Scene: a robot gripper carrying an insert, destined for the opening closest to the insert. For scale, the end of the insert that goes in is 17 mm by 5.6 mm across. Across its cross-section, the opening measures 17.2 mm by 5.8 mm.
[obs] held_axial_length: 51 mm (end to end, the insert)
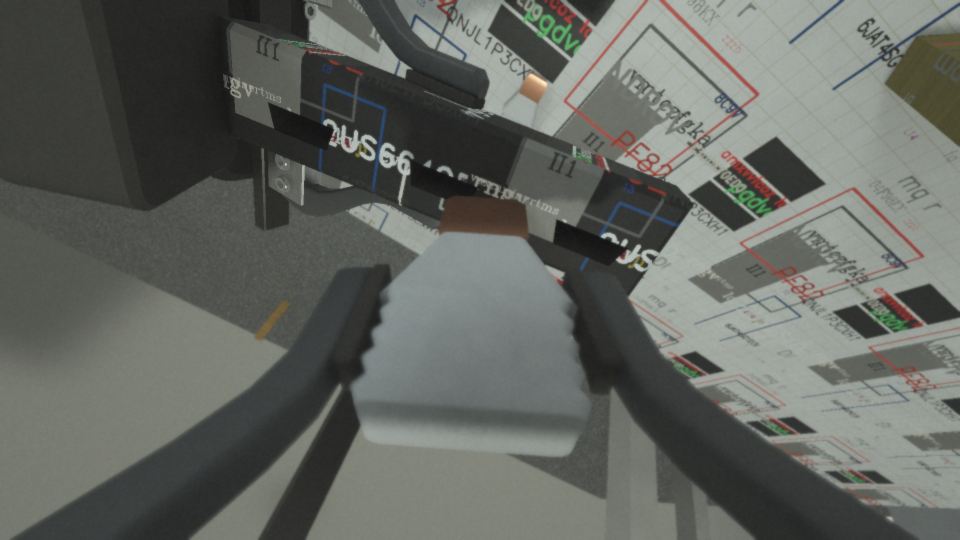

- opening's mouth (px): (440, 185)
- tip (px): (485, 206)
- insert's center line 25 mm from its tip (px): (480, 276)
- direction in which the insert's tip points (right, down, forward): [0.05, -0.62, 0.78]
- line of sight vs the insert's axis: 28 degrees
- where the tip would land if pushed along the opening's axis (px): (487, 204)
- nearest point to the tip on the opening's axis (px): (438, 186)
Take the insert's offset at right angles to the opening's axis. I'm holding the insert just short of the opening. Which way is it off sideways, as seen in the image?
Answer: Right.
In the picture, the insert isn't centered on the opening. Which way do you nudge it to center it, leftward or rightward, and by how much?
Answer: Leftward, 11.1 mm
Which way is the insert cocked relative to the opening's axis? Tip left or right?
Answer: left
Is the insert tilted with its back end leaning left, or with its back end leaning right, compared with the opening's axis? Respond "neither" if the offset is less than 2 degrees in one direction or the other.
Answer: right
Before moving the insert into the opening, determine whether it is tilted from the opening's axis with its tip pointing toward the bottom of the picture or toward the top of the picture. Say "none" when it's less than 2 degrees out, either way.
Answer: up
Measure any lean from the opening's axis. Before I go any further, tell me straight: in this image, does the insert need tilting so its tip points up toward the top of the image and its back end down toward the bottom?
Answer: No
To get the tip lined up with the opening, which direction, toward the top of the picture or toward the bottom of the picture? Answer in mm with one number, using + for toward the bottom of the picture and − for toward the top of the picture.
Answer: -3.8
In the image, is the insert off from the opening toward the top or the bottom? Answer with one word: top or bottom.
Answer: bottom
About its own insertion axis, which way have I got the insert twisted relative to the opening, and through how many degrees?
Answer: Counterclockwise, through 14 degrees.
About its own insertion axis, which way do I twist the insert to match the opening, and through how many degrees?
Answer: Clockwise, through 14 degrees.
